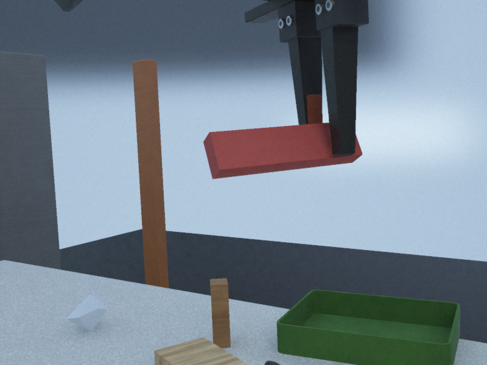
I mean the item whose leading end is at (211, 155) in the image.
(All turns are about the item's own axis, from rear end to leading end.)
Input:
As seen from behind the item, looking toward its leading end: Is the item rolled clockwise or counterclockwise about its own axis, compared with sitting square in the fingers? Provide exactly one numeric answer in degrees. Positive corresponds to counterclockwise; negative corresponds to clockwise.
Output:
-26
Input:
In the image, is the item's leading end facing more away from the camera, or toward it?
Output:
Toward
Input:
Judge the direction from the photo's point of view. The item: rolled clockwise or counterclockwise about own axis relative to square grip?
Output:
Counterclockwise
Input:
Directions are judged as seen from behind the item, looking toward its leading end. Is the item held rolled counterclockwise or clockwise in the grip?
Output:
Clockwise
